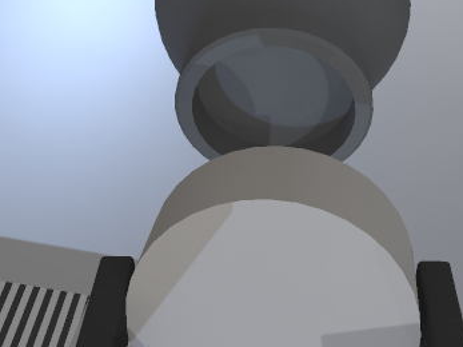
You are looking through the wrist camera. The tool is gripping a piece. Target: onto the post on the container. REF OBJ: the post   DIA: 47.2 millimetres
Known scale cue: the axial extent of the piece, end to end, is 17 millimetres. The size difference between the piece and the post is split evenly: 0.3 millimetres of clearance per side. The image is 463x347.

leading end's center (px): (280, 262)
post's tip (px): (273, 112)
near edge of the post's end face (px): (278, 34)
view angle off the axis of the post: 42 degrees
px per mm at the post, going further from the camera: 3.2
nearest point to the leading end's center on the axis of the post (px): (262, 241)
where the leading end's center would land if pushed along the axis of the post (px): (288, 130)
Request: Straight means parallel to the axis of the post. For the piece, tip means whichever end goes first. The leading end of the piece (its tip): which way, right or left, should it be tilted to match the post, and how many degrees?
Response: Left, 4°
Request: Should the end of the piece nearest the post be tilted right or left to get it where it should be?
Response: left
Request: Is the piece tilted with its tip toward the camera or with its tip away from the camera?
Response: It's tilted 13° with its tip away from the camera.
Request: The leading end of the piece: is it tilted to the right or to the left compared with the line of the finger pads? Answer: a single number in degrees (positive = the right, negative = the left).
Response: 5
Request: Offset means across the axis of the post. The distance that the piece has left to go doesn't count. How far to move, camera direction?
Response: 5.5 mm toward the camera.
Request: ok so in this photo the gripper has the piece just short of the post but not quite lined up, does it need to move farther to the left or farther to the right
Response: farther to the left
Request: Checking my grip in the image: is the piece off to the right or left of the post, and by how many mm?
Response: Right, 3.9 mm
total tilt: 13 degrees
